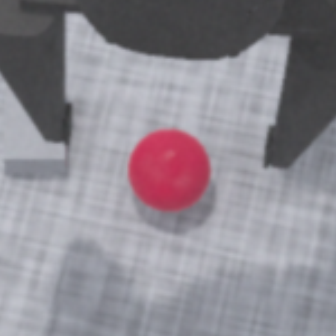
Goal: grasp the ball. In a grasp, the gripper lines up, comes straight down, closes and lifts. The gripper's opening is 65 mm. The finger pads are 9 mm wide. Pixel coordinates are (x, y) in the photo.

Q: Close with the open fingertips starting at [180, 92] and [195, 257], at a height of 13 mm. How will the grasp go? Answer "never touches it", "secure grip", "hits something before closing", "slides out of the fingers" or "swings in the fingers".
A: secure grip
